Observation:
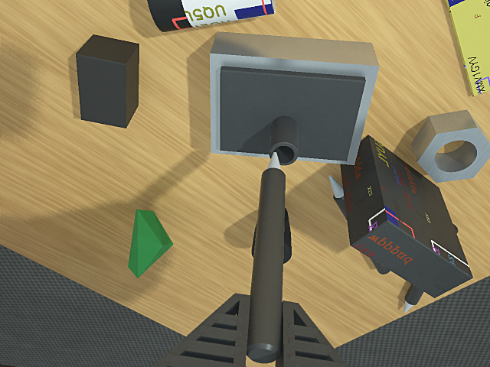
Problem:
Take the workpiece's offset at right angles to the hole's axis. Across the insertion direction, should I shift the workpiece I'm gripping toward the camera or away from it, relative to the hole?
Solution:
I should shift it away from the camera.
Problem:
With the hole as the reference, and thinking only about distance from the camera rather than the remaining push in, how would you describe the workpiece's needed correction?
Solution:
Further from the camera
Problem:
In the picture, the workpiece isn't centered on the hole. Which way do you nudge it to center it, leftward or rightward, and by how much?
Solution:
Rightward, 3.7 mm
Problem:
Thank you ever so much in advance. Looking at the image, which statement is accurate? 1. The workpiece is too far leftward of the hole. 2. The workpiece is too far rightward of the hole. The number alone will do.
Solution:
1
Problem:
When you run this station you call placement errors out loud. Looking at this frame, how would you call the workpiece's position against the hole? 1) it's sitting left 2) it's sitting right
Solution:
1
